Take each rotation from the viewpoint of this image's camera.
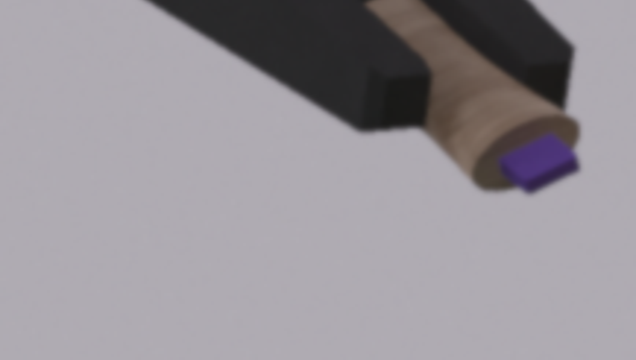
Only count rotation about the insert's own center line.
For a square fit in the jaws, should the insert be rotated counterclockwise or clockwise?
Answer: clockwise
